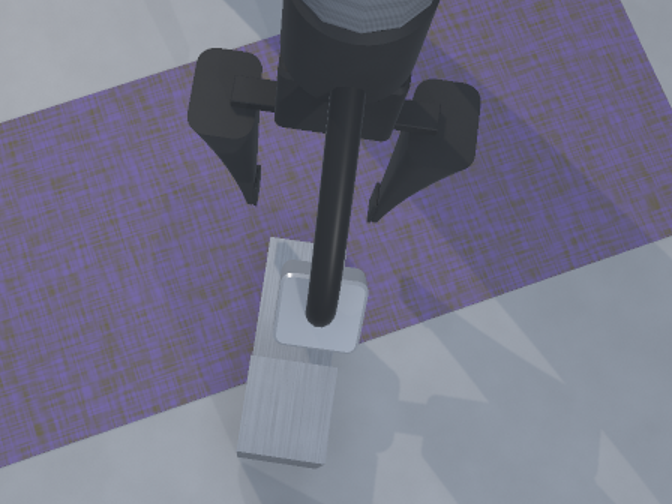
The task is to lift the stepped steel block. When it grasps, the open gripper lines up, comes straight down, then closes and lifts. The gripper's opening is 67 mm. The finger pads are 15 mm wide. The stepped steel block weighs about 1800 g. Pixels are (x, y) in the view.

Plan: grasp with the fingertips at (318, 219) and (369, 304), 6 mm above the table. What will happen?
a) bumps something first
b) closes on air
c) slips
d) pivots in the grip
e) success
c
